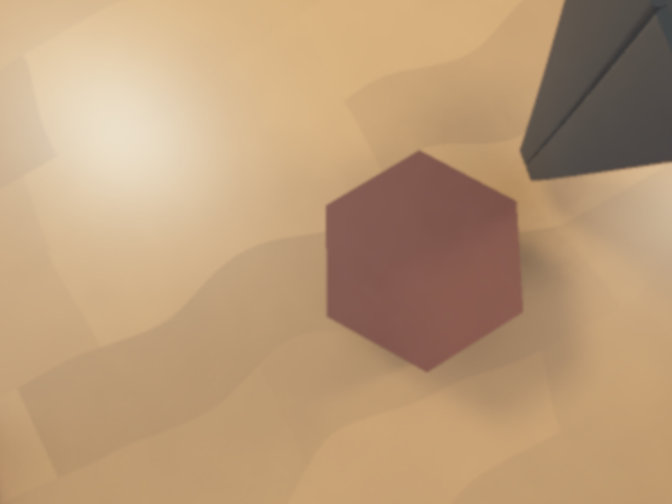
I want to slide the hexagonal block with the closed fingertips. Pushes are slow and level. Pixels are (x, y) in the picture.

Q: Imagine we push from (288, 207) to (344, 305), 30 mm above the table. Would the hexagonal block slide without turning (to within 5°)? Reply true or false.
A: false
